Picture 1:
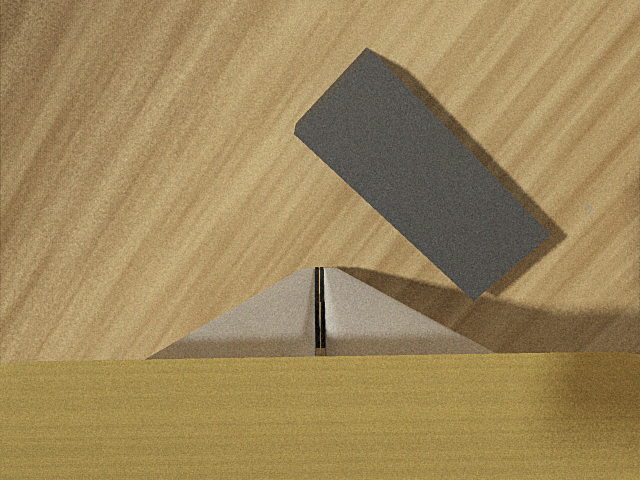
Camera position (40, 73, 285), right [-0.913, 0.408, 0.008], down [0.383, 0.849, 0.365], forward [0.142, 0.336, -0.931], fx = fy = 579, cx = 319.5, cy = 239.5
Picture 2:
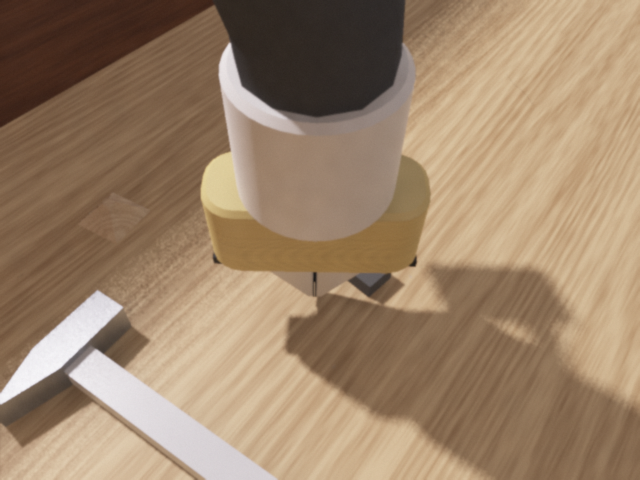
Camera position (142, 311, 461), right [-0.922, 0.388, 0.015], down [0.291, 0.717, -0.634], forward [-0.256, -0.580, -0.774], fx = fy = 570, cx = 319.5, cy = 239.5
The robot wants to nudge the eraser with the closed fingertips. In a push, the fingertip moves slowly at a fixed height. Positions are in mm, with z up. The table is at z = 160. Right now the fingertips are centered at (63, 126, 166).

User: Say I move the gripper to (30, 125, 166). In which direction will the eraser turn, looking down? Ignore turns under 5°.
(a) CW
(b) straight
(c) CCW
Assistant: c
